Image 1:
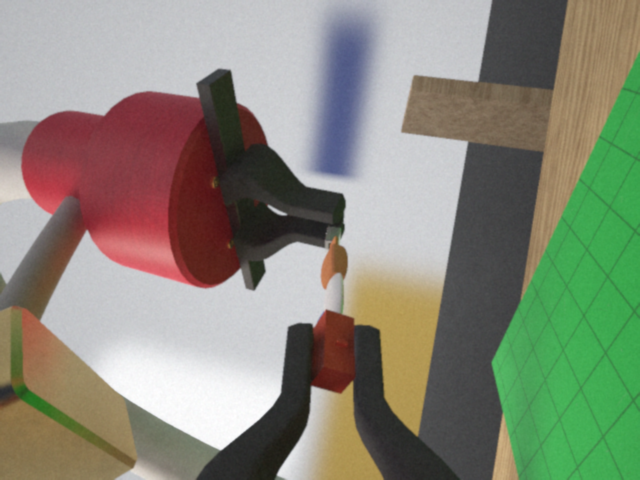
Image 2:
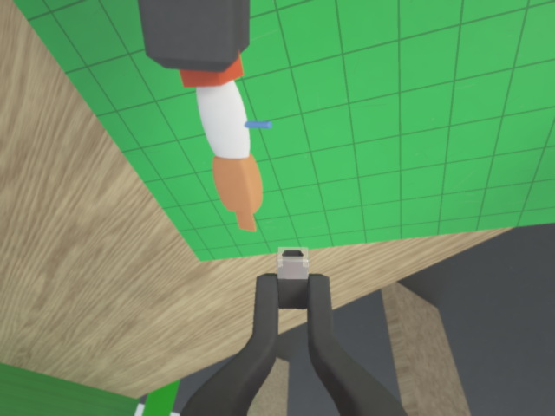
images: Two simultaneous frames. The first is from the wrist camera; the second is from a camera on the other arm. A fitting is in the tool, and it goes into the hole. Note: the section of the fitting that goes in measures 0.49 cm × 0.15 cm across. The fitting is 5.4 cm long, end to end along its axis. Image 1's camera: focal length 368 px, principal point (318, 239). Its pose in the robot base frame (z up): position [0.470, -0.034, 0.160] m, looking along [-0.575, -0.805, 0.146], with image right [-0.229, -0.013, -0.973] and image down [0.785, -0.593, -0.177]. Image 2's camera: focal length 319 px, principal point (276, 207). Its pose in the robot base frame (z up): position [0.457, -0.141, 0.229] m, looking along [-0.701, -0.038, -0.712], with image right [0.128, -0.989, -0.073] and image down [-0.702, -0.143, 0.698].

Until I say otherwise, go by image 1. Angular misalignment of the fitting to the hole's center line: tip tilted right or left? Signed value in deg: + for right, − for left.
-6
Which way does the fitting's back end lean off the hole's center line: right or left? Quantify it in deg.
right, 6 deg
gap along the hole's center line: 7.4 mm
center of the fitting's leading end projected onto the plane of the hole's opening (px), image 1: (337, 227)
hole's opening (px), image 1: (331, 248)
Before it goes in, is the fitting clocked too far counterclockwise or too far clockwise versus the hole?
clockwise
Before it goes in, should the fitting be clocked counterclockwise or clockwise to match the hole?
counterclockwise
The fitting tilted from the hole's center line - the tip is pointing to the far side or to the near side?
far side
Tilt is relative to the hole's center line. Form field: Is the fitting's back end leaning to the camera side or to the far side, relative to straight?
The back end leans 7° to the camera side.
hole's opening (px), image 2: (292, 253)
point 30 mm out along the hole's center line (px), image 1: (319, 312)
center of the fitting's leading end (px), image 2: (248, 228)
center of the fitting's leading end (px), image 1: (334, 241)
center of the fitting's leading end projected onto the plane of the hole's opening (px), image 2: (251, 247)
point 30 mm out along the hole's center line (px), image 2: (291, 155)
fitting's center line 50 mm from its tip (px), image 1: (332, 366)
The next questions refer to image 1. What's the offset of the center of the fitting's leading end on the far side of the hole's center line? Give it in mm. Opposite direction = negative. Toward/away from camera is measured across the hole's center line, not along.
-11.4
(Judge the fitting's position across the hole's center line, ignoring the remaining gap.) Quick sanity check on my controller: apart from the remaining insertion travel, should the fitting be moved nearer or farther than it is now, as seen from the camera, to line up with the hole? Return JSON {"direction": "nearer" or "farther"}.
{"direction": "farther"}
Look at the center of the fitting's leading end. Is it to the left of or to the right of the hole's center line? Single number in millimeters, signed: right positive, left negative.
0.5
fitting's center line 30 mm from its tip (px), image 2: (222, 114)
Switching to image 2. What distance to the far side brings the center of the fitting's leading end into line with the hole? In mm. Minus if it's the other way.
-2.9
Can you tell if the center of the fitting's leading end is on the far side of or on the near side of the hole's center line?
far side
